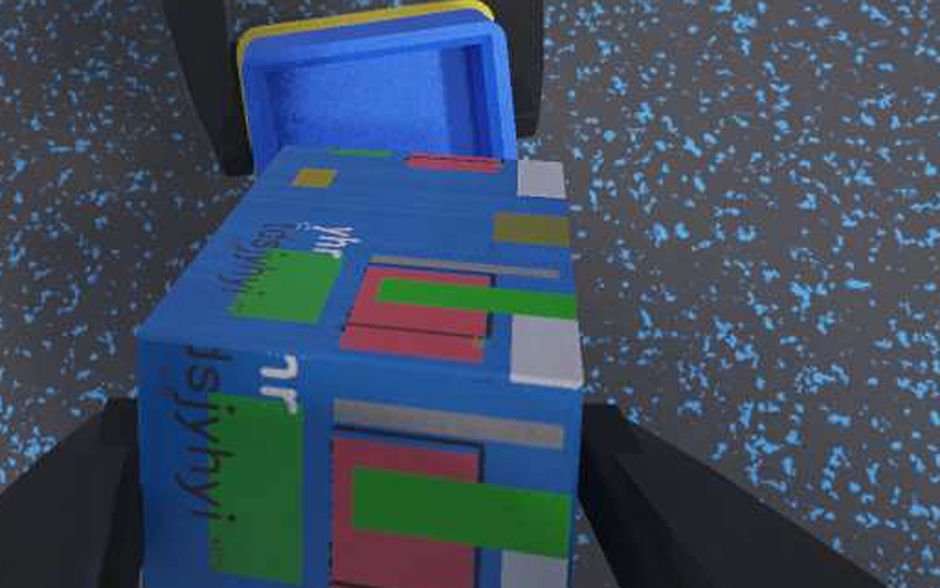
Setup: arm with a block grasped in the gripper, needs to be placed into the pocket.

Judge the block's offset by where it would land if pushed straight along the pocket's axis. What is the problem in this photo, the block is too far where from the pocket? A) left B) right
A
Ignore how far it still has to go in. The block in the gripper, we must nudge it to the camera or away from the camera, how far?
To the camera, 3 mm.
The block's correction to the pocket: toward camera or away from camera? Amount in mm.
Toward camera, 3 mm.
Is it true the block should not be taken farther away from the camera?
Yes
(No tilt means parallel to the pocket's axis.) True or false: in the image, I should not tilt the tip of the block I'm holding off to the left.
False
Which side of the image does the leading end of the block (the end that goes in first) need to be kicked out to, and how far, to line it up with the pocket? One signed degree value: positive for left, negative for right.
12°
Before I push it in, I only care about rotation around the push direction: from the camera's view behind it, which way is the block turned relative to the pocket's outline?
Clockwise
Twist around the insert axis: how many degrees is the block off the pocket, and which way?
8°, clockwise
